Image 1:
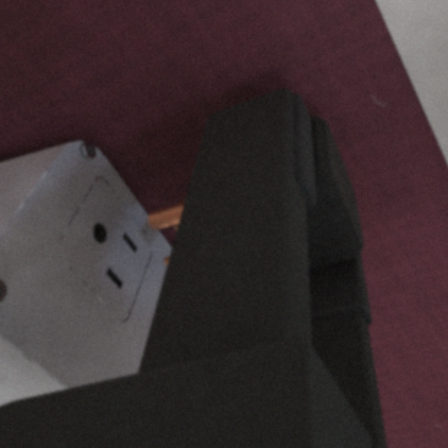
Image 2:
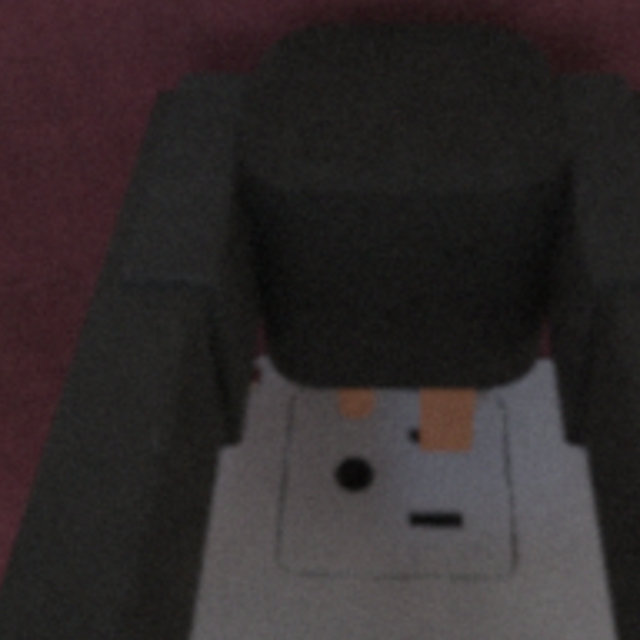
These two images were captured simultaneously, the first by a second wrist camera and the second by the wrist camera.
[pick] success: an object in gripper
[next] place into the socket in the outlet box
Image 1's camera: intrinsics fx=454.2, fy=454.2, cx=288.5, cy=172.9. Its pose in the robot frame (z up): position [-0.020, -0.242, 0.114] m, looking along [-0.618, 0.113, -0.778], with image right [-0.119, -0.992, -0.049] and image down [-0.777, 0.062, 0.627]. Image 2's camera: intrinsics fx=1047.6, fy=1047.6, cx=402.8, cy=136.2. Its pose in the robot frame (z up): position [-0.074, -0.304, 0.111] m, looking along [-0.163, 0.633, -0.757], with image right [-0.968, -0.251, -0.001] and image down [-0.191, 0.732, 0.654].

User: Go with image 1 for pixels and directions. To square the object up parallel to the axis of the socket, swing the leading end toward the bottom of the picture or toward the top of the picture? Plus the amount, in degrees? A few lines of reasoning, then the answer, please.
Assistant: Leading end at (164, 236)
30 mm back along its center line: (269, 205)
If it were straight, that would be at (271, 213)
The difference has a component of 8.1 px toward the top of the picture
At about 4.06 px/mm, that's 8.1 / 4.06 = 2.0 mm
Its back end leans asin(2.0 / 30) = 4° that way, so its leading end points toward the bottom of the picture
Final answer: Up, 4°
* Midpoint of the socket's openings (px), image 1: (112, 247)
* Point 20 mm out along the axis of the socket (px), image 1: (178, 233)
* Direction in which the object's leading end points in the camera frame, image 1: [-0.93, 0.29, 0.22]
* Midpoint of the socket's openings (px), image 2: (397, 475)
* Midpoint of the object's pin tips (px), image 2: (403, 406)
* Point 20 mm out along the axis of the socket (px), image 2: (403, 387)
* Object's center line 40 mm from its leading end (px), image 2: (403, 161)
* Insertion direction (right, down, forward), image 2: [-0.04, 0.76, 0.65]
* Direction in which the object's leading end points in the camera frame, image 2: [0.00, 0.79, 0.61]
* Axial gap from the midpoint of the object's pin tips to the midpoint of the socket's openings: 15.8 mm
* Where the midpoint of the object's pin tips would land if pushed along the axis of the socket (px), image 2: (398, 474)
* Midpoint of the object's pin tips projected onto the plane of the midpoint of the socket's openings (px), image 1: (113, 247)
